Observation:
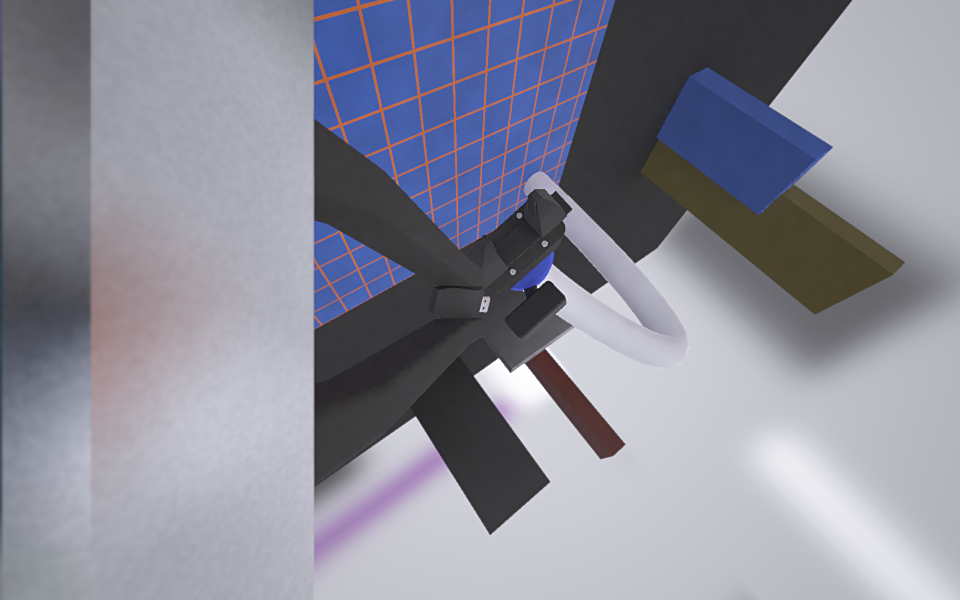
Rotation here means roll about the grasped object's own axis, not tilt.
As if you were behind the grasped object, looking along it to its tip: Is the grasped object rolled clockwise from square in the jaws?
Yes
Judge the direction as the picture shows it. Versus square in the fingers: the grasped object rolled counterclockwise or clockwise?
Clockwise
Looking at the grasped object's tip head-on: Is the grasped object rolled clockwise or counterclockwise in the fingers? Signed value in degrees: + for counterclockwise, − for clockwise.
17
